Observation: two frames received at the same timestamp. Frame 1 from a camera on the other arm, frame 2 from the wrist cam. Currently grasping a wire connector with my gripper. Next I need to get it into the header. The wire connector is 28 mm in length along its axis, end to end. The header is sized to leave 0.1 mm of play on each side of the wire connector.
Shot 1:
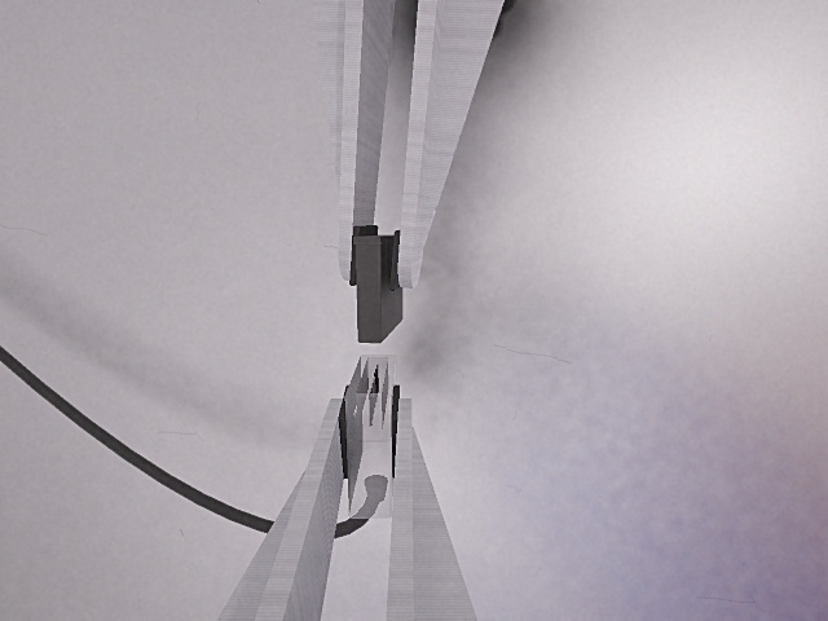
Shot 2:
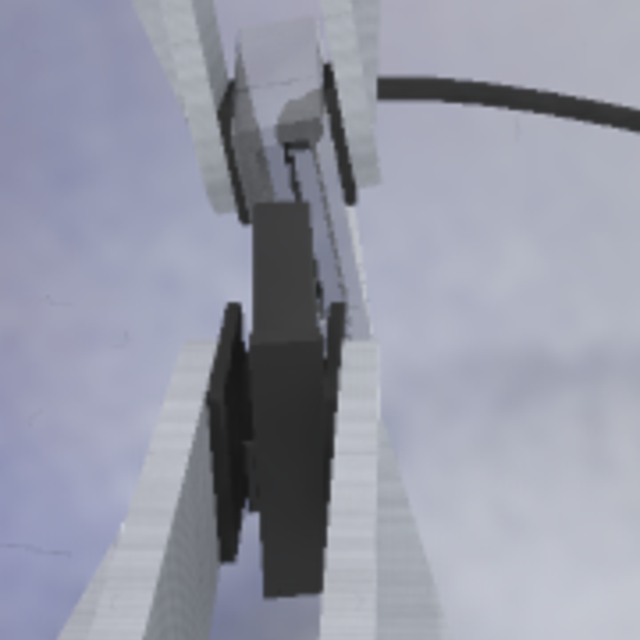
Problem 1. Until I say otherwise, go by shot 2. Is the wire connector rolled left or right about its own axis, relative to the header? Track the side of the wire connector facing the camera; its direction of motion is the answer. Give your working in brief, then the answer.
Across its leading end, its midline runs from (258, 315) to (313, 312)
Matched to the header, that would run from (259, 318) to (313, 308)
So it's rolled about 9° right
=> Right
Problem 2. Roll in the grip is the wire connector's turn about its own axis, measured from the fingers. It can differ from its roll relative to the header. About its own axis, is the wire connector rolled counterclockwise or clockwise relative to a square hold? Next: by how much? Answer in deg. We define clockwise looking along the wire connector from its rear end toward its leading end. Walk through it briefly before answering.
Across its leading end, its midline runs from (258, 315) to (313, 312)
Square in the fingers, that would run from (258, 315) to (313, 312)
So it's rolled about 0°
=> 0°
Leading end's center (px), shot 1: (382, 330)
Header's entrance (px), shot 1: (374, 373)
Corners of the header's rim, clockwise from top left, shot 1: (368, 356), (388, 356), (381, 393), (356, 393)
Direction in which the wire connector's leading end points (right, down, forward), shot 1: [0.00, 0.98, 0.18]
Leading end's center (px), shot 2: (286, 313)
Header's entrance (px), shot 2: (306, 251)
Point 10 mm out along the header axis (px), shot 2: (308, 293)
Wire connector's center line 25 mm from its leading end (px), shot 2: (291, 455)
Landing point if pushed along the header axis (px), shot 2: (284, 255)
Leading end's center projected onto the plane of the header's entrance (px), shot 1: (383, 373)
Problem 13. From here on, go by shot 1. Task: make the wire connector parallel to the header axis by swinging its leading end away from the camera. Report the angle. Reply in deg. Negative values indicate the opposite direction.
2
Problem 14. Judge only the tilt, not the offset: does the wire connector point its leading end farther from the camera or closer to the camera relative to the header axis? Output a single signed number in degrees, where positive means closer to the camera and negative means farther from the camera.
2
